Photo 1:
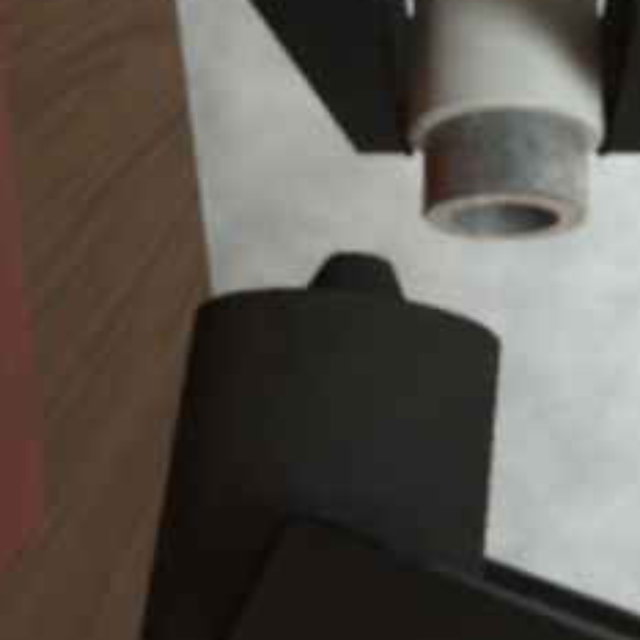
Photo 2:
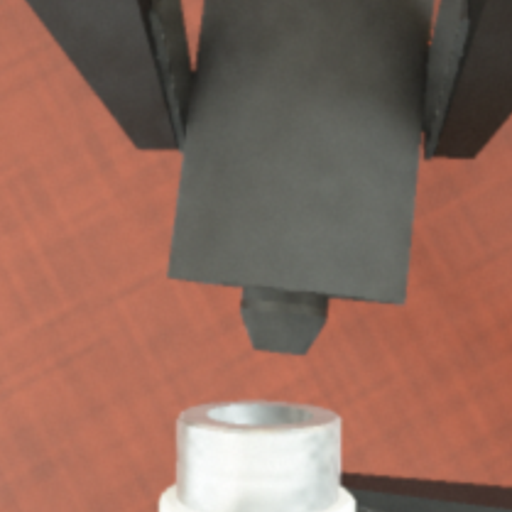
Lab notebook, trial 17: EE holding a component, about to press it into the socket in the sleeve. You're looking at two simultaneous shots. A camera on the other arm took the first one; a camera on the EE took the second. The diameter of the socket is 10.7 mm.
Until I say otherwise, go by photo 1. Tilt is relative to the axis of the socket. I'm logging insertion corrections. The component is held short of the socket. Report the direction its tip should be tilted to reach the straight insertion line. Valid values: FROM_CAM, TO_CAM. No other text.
TO_CAM
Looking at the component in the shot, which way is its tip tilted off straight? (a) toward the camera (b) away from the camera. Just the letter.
b
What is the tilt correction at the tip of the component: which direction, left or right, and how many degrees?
Left, 4°
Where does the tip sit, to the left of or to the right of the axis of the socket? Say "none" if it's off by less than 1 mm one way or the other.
left
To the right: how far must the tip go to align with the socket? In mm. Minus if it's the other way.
+13.9
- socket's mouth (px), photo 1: (505, 219)
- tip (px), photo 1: (359, 262)
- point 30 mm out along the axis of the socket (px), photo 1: (505, 537)
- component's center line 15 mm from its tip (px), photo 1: (340, 419)
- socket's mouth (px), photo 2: (260, 414)
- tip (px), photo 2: (279, 351)
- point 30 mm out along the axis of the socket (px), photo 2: (268, 116)
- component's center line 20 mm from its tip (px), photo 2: (298, 182)
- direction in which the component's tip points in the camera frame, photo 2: [-0.11, 0.99, -0.08]
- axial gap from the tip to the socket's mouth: 4.7 mm
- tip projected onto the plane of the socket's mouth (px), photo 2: (278, 392)
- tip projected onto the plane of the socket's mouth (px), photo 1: (361, 215)
